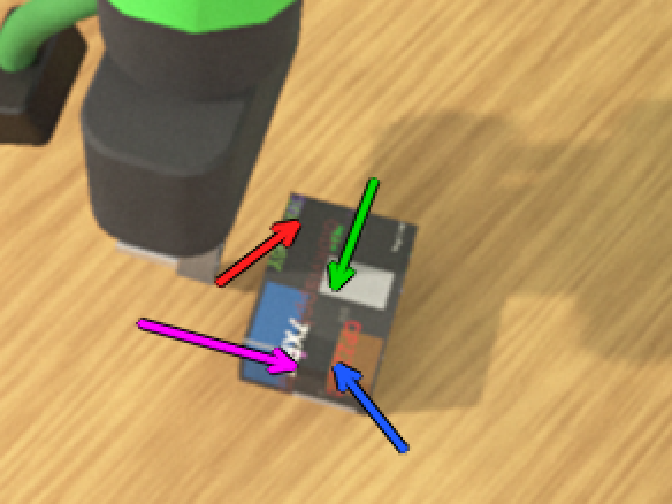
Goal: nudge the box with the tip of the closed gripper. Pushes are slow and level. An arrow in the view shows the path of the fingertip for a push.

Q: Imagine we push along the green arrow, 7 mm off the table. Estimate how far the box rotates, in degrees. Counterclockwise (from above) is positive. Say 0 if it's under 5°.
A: 0

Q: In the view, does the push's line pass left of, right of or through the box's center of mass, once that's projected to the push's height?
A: Through it

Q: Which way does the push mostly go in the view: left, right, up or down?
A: down

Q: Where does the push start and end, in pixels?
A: From (374, 181) to (335, 285)
